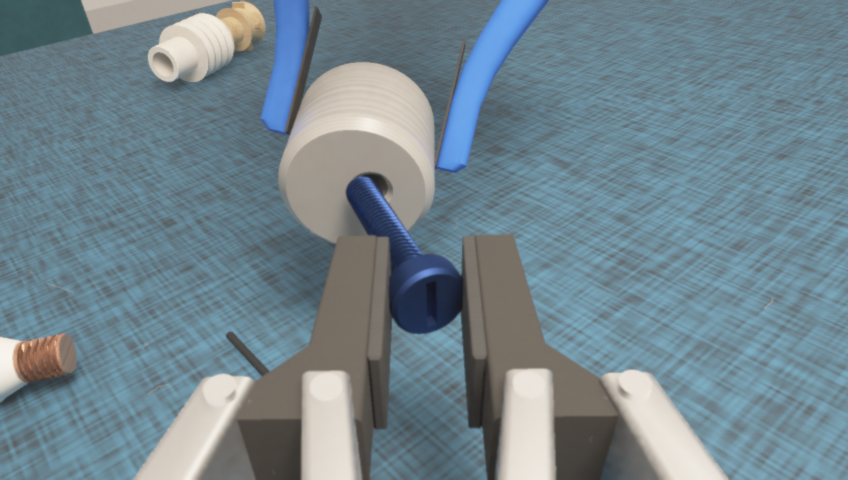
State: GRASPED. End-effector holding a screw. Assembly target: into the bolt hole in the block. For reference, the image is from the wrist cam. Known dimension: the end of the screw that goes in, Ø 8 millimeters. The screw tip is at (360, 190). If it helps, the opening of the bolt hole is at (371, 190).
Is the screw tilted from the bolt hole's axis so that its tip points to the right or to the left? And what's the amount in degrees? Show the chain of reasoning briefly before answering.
Tip at (360, 190)
30 mm back along its center line: (399, 253)
If it were straight, that would be at (347, 269)
The difference has a component of 49.0 px to the right
At about 4.8 px/mm, that's 49.0 / 4.8 = 10.2 mm
Its back end leans asin(10.2 / 30) = 20° that way, so its tip points to the left
Answer: 20° left

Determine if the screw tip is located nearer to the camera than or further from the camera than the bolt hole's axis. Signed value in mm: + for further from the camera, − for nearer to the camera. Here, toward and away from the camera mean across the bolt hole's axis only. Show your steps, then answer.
Tip at (360, 190), bolt hole at (371, 190)
Gap along the axis ≈ 1.5 mm
Pushed straight in, it lands at (360, 186)
Its miss has a component of 2.1 px nearer to the camera
Scale that way ≈ 3.36 px/mm
Offset = 2.1 / 3.36 = 0.6 mm
Answer: -0.6

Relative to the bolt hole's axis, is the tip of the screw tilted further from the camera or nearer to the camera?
further

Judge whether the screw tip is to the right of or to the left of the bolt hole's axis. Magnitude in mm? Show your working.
Tip at (360, 190), bolt hole at (371, 190)
Gap along the axis ≈ 1.5 mm
Pushed straight in, it lands at (360, 186)
Its miss has a component of 10.7 px to the left
Scale that way ≈ 4.06 px/mm
Offset = 10.7 / 4.06 = 2.6 mm
Answer: 2.6 mm left
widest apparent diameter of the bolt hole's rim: 33 px
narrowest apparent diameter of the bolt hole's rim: 27 px
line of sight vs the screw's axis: 31°
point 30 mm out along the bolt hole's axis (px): (360, 269)
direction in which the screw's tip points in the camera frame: [-0.35, -0.50, 0.79]
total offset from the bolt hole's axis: 2.7 mm
